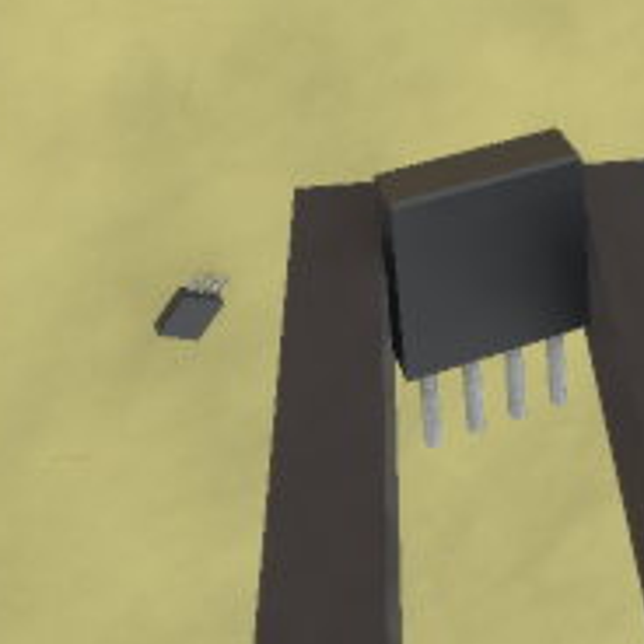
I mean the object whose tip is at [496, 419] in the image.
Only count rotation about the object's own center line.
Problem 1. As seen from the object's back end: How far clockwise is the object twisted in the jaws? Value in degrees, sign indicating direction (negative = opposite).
-16.2
